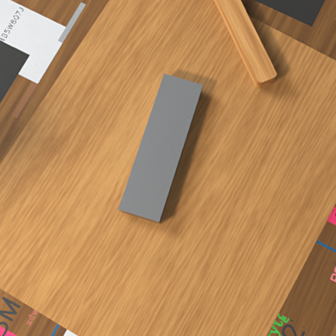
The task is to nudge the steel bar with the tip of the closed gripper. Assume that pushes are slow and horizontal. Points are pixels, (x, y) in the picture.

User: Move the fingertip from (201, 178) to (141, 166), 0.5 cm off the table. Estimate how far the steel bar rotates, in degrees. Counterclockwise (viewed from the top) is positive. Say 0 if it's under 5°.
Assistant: -35
